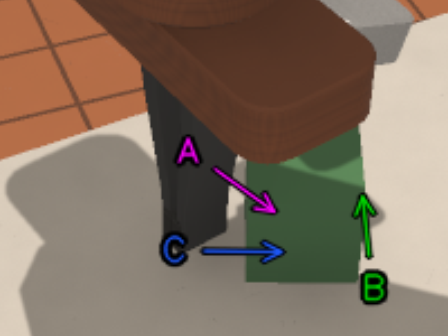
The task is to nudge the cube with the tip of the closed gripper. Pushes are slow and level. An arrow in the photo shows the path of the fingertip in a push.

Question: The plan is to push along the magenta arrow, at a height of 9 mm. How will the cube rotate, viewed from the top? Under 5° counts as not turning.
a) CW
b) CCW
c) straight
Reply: c
